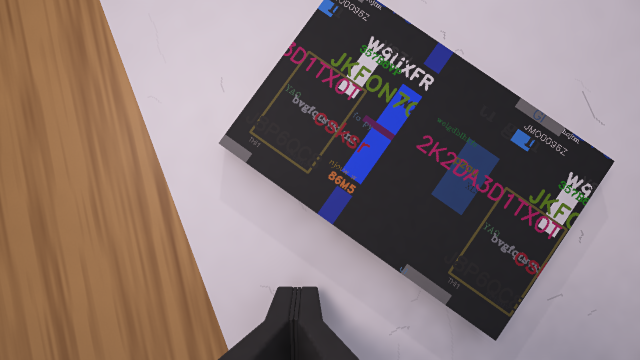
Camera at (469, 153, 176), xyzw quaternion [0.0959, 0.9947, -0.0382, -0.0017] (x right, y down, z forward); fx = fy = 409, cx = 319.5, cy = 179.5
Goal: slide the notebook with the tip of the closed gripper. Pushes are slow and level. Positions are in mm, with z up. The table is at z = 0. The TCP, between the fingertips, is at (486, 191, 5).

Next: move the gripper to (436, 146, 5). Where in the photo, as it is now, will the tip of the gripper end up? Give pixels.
(395, 178)

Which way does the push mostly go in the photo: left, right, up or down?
up

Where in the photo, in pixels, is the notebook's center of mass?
(412, 154)

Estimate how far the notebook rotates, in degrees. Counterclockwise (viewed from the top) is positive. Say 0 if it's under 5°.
0
